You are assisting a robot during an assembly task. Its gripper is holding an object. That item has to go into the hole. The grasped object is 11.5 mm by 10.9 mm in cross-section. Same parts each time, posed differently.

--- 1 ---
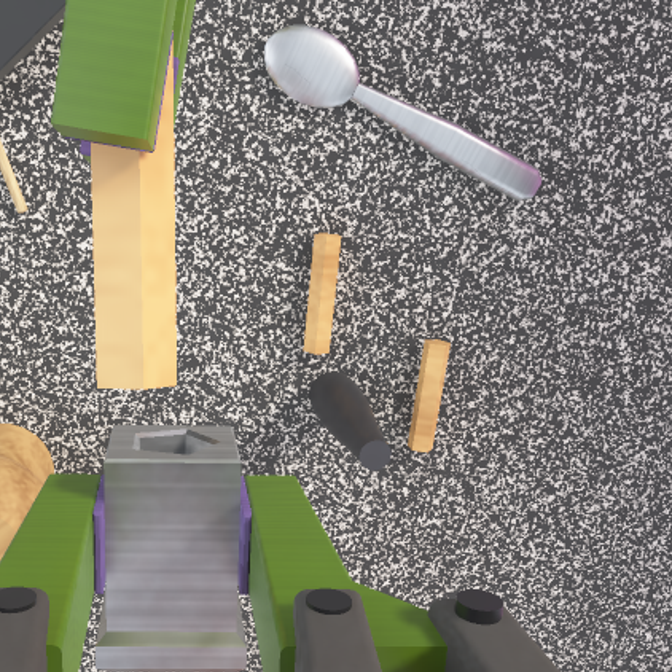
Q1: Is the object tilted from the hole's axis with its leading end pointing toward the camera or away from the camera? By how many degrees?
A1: toward, 8 degrees
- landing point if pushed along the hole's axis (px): (135, 440)
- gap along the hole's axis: 8.2 mm

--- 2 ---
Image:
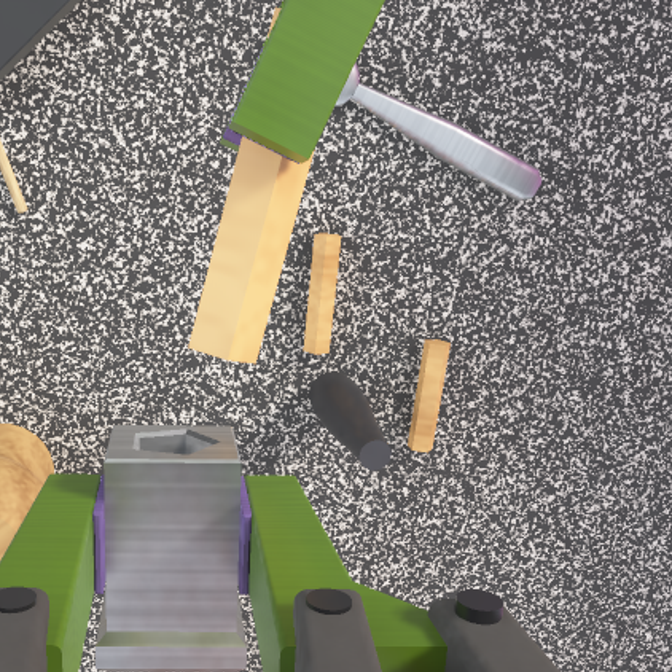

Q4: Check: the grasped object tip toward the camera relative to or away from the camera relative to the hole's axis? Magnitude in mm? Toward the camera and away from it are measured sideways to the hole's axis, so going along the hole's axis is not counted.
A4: away, 18.4 mm

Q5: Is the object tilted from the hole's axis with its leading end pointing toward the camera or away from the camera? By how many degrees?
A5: toward, 3 degrees
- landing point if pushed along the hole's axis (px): (218, 410)
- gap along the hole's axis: 9.5 mm

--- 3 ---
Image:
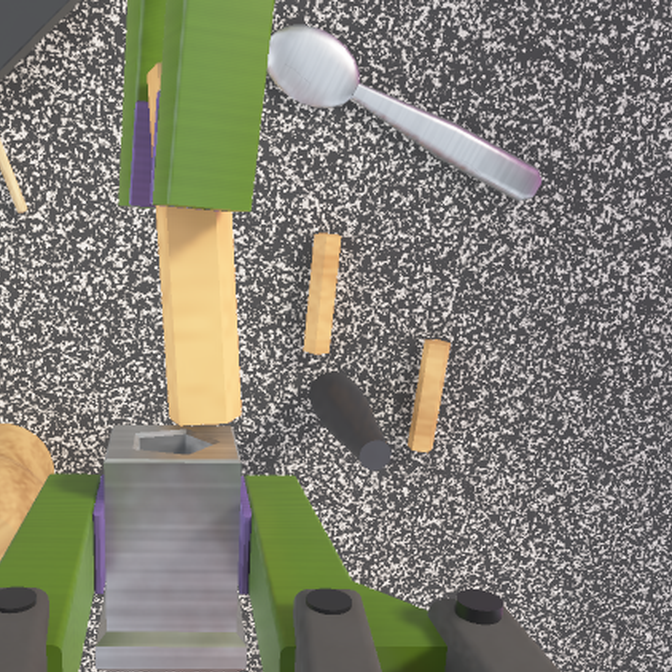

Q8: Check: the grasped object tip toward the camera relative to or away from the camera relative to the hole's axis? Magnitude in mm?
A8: away, 10.2 mm

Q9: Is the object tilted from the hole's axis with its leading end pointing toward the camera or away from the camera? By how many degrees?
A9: toward, 4 degrees
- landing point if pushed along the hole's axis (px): (204, 423)
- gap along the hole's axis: 0.7 mm

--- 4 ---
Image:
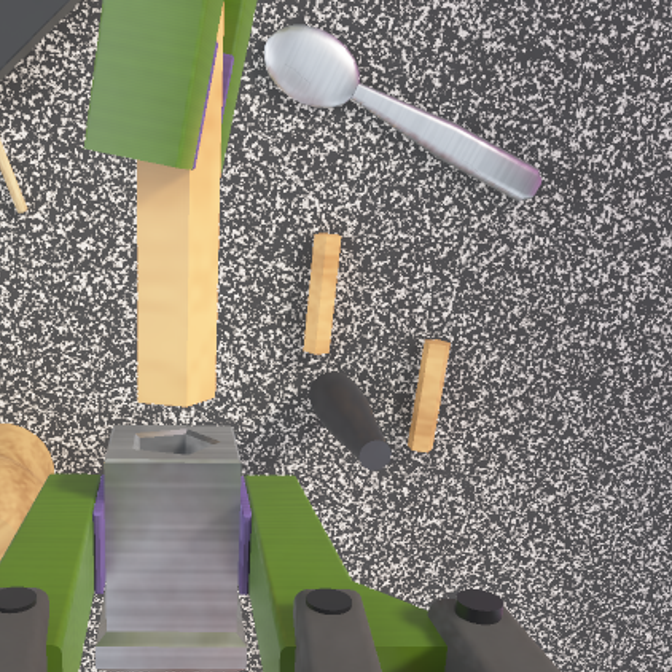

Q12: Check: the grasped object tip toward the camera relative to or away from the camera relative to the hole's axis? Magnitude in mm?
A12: 0.0 mm

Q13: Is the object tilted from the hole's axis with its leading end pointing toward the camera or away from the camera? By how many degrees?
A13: 0 degrees
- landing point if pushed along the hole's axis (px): (172, 441)
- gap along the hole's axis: 6.6 mm

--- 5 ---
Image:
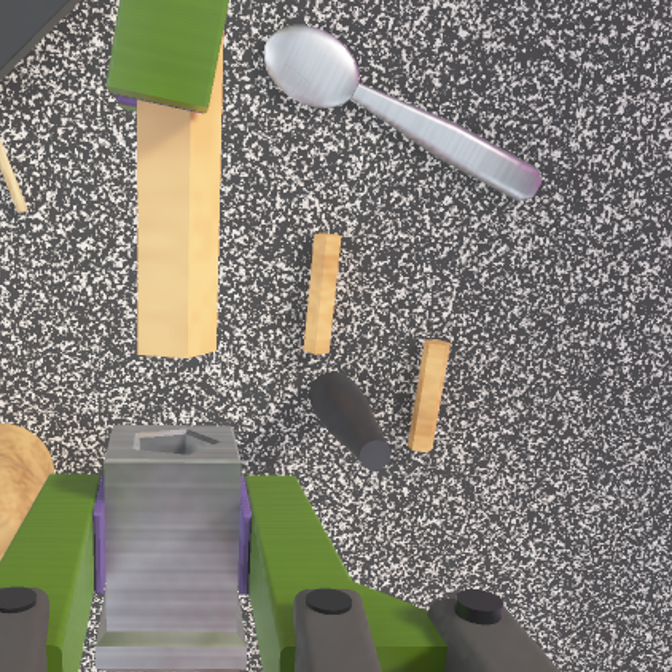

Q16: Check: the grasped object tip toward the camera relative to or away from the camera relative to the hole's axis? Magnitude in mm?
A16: 0.0 mm

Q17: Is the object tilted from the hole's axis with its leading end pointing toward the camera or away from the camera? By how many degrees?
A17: 0 degrees
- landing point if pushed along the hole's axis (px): (172, 441)
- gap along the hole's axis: 13.3 mm

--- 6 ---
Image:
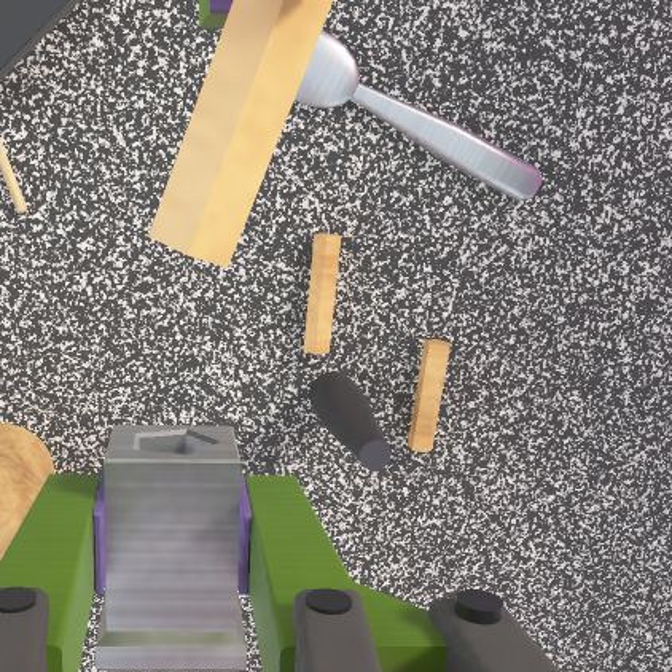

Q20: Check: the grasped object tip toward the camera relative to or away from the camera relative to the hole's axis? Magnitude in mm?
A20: 0.0 mm

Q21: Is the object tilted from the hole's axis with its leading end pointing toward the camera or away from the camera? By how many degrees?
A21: away, 2 degrees
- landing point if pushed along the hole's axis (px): (186, 441)
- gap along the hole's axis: 27.1 mm
